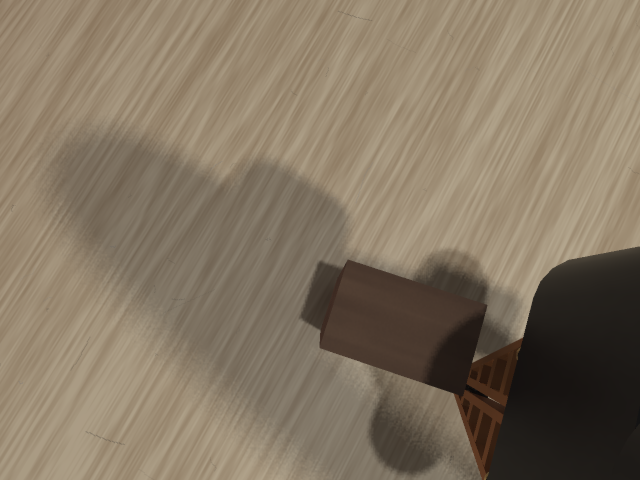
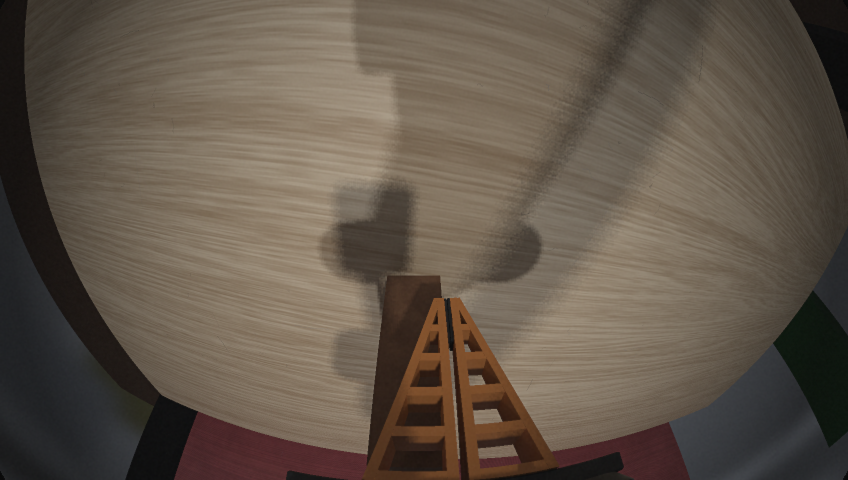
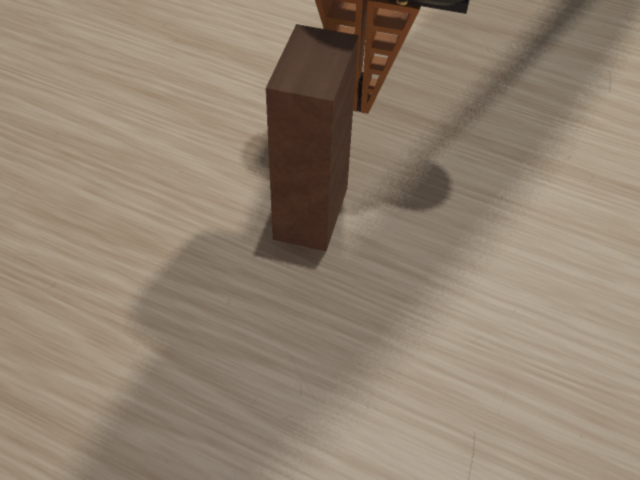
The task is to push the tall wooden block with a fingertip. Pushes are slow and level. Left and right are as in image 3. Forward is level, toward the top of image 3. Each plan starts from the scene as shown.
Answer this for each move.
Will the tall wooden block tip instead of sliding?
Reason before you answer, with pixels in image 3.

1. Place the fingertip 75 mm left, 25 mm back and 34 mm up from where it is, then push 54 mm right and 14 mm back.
Center of mass: [312, 145]
Path: [207, 87] to [320, 109]
The push is 75 mm up, and the edge of the base is 15 mm past the center of mass.
Tipping takes table friction over about 0.2, and most tables have more.
Answer: Yes.

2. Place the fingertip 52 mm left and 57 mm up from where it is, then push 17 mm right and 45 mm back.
Center of mass: [312, 145]
Path: [257, 15] to [292, 78]
The push is 98 mm up, and the edge of the base is 17 mm past the center of mass.
Tipping takes table friction over about 0.2, and most tables have more.
Answer: Yes.
